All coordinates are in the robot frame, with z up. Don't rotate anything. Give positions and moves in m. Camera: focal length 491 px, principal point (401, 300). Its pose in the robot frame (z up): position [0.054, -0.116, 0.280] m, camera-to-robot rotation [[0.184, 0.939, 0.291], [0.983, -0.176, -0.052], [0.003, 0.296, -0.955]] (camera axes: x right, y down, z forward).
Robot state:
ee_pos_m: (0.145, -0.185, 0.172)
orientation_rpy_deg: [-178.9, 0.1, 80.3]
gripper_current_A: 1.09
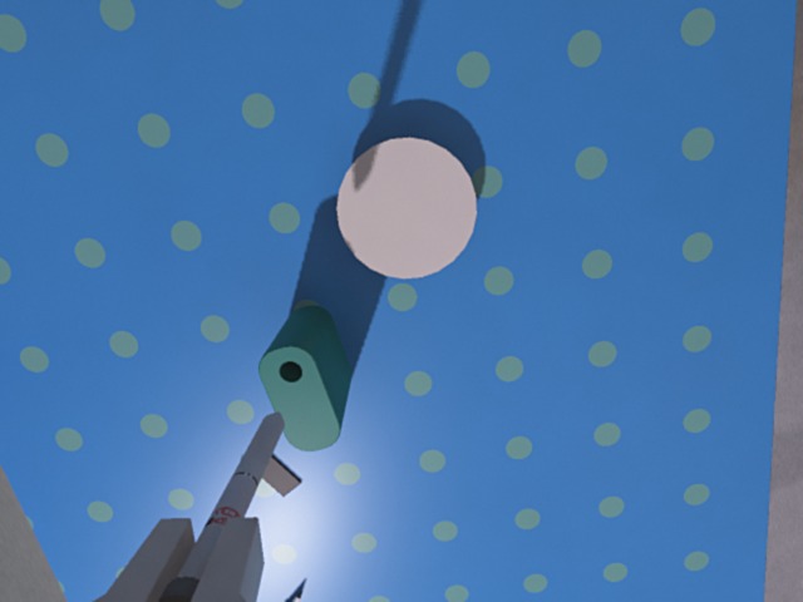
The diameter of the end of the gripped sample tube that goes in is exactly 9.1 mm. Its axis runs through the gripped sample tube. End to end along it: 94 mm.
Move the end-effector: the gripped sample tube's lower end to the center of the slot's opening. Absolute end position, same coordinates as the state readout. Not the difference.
(0.143, -0.187, 0.136)
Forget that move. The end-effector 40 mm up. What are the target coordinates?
(0.145, -0.185, 0.212)
